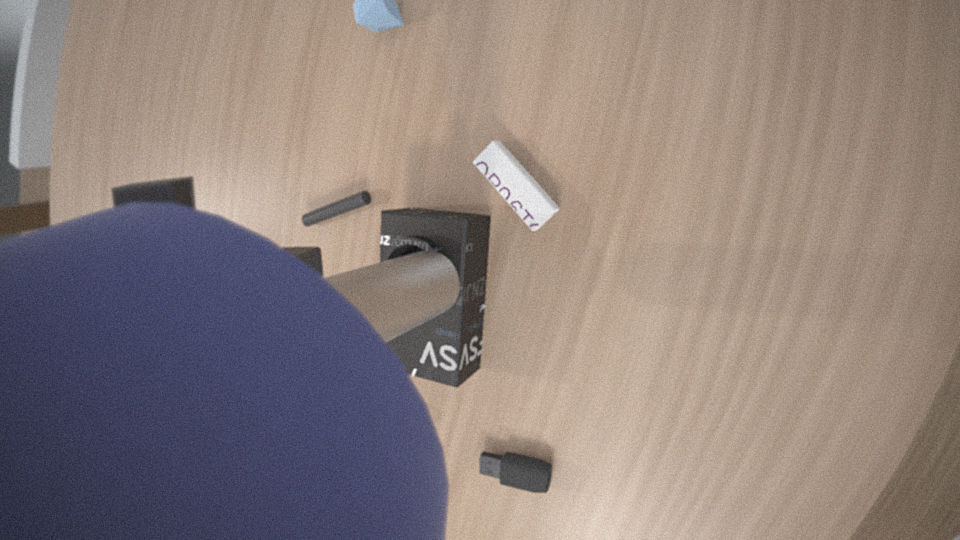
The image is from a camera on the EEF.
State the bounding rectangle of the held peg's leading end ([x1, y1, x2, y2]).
[410, 255, 456, 307]
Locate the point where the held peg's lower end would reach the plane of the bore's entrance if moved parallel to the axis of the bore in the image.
(443, 277)
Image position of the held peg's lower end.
(433, 281)
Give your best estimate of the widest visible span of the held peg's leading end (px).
53
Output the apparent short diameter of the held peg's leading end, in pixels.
45
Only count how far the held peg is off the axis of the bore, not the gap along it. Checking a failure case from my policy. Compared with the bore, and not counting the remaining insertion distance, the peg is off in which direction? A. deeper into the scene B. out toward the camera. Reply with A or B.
B
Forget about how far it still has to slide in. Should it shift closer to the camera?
No
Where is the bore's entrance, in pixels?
(410, 273)
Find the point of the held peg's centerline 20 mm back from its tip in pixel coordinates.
(404, 292)
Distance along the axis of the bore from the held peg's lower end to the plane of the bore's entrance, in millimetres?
8.3 mm
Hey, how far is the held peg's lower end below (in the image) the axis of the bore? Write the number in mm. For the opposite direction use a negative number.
5.9
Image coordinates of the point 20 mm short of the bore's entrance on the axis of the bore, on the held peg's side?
(381, 283)
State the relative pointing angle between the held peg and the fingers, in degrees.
24.6
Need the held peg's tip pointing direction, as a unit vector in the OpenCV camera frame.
[0.41, -0.18, 0.90]
